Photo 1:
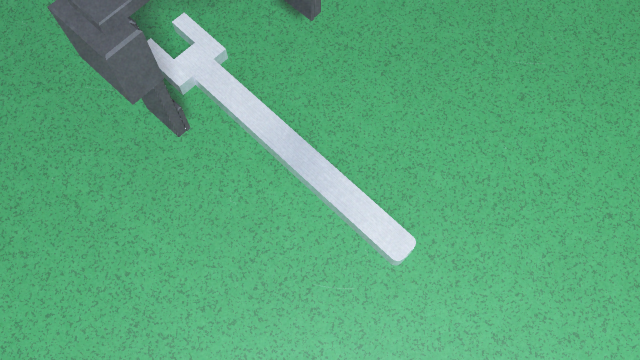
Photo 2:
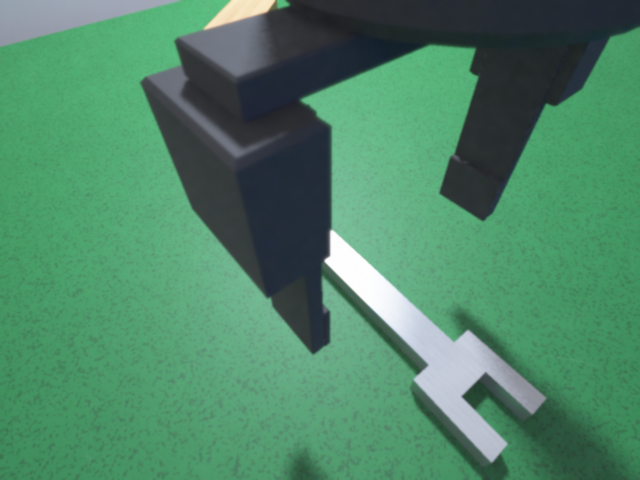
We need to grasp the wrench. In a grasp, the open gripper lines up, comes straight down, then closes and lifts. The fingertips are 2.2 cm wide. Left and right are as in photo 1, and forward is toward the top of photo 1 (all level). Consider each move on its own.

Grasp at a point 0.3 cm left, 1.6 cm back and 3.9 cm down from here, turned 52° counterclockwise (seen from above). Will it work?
No

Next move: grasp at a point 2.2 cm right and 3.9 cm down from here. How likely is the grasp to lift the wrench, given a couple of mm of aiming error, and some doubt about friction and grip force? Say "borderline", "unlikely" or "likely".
likely

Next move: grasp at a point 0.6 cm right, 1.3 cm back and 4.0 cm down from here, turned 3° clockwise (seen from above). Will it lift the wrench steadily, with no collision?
Yes

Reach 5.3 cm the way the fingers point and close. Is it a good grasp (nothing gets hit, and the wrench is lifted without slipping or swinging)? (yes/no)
no
